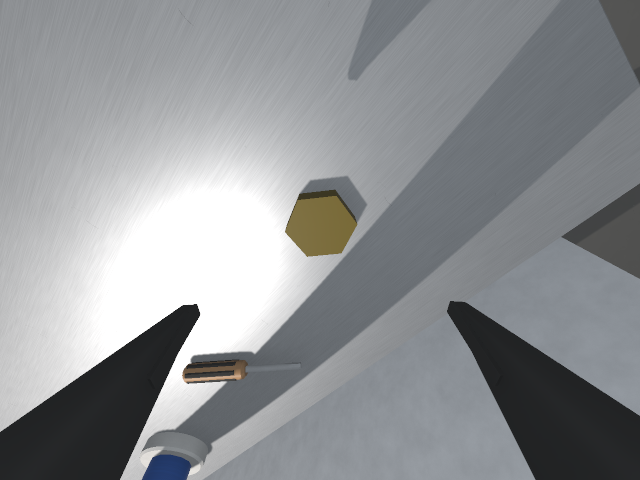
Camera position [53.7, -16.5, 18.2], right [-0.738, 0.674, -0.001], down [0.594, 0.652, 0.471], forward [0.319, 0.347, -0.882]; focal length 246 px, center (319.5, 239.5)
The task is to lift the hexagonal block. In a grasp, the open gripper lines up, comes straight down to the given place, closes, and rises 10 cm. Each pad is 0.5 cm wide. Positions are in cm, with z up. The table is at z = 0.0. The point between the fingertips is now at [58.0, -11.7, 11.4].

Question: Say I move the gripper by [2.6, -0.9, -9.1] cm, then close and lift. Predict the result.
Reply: The fingers miss it, and close on air.

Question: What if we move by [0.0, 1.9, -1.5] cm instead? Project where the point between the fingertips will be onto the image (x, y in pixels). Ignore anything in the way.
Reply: [350, 306]

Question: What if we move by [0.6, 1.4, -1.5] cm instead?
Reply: [333, 307]
